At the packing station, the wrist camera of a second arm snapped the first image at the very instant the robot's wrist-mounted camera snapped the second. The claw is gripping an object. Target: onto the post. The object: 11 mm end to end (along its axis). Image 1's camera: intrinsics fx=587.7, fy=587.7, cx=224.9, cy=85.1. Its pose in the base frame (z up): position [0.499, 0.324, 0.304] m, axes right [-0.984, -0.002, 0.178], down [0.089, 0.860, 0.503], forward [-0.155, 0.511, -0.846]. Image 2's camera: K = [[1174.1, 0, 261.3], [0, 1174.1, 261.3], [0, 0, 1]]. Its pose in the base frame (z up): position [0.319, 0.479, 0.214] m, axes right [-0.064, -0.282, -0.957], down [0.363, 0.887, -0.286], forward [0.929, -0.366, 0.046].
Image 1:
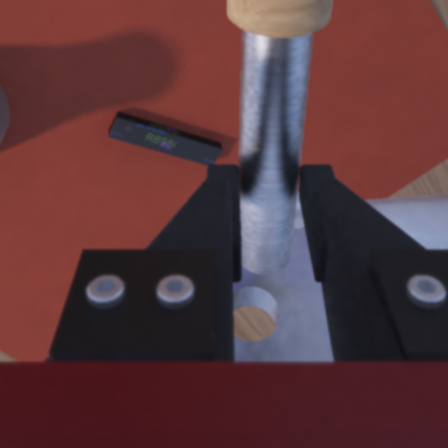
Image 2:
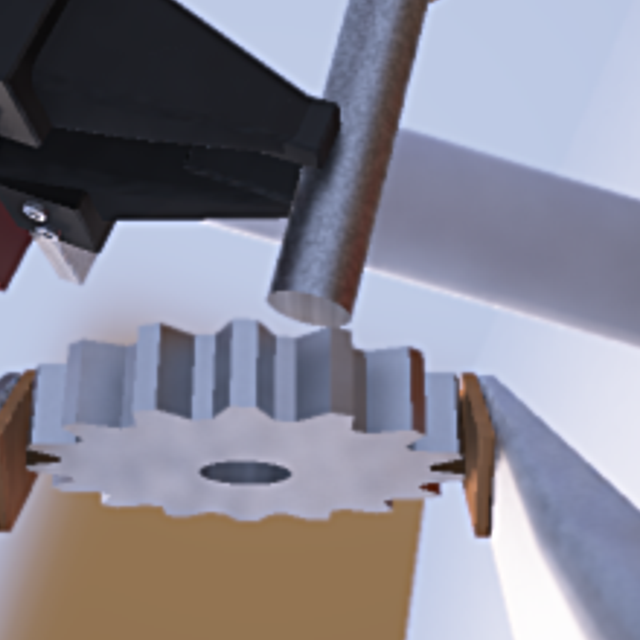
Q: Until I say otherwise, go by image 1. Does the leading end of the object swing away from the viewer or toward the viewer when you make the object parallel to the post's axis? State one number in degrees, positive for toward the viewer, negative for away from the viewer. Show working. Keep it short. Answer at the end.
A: Leading end at x=251, y=313
10 mm back along its center line: x=250, y=330
If it were straight, that would be at x=250, y=340
The difference has a component of 8.8 px away from the viewer
At about 3.77 px/mm, that's 8.8 / 3.77 = 2.3 mm
Its tail end leans asin(2.3 / 10) = 13° that way, so its leading end points toward the viewer
=> -13
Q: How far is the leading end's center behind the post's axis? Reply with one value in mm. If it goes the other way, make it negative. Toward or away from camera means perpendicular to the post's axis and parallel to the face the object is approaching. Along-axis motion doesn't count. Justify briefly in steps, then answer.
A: Image 1: leading end at x=251, y=313, post at x=263, y=252
Image 2: leading end at x=247, y=398, post at x=308, y=309
Let g be the gap along the axis, d the offset away from image 1's camera, and s the offset to the right in image 1
s ≈ -2.0 mm
In image 1 it looks 13.5 mm out along the axis: 0.67 g - 0.75 d - 0.01 s = 13.5
In image 2 it looks -5.1 mm across the axis (right is positive): 0.97 d - 0.25 s = -5.1
Solving: g = 13.7 mm, d = -5.8 mm
=> -5.8
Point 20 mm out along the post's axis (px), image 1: x=259, y=309
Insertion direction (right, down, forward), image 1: [0.01, -0.84, -0.54]
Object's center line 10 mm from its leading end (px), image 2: x=245, y=469
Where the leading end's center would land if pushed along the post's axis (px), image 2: x=272, y=308
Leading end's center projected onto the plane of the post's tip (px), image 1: x=253, y=272
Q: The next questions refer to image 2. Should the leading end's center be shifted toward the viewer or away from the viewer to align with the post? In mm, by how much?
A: 3.4 mm toward
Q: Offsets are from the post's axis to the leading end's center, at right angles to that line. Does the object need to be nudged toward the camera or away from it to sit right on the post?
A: Toward it
